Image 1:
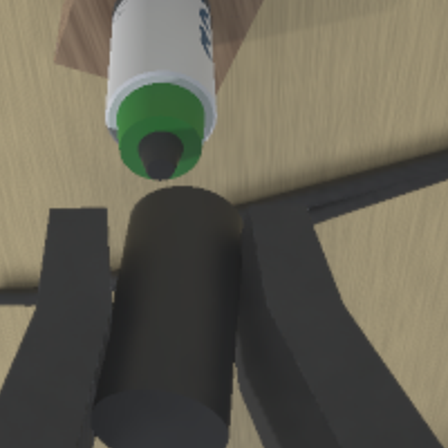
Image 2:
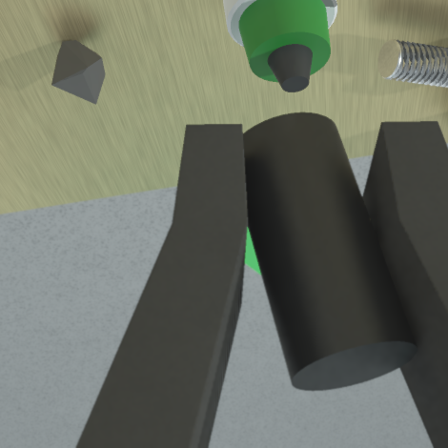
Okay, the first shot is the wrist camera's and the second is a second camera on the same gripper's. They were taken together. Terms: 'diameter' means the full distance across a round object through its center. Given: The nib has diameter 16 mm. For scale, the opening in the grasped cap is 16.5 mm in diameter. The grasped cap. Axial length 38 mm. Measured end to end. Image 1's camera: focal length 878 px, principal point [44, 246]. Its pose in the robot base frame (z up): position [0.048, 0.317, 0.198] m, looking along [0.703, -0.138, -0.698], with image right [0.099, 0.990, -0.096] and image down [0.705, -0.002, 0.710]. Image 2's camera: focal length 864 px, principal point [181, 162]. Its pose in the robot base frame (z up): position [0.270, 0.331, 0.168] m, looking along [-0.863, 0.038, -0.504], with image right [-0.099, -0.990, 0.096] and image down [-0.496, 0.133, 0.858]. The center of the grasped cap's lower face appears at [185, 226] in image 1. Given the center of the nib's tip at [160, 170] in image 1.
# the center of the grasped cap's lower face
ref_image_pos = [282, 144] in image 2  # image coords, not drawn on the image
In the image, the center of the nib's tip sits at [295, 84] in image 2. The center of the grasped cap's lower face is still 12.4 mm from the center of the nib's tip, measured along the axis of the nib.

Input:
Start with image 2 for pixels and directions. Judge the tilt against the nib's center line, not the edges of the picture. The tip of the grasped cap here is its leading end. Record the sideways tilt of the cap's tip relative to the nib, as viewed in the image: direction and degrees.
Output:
Left, 6°
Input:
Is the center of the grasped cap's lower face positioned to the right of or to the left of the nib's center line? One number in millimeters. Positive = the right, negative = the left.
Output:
-4
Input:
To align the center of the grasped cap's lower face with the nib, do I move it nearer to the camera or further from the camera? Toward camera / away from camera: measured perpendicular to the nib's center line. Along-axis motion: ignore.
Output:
Further
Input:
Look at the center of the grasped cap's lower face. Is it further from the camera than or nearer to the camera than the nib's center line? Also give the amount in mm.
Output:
Nearer, 2 mm
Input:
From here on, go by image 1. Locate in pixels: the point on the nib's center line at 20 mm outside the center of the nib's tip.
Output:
[159, 254]
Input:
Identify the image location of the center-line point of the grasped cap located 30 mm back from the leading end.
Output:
[165, 379]
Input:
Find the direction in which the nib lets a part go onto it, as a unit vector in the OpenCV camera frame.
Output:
[0.10, -0.71, 0.70]
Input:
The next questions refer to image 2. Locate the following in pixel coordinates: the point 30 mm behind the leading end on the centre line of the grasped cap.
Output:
[336, 313]
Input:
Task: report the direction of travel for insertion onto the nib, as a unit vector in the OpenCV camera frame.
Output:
[-0.10, -0.86, 0.50]
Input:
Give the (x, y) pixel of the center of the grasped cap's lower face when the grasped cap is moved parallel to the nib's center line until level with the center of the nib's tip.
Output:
[271, 82]
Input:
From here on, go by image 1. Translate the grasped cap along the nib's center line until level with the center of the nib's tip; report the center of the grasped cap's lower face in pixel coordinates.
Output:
[184, 176]
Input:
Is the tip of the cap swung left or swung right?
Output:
It's swung right.
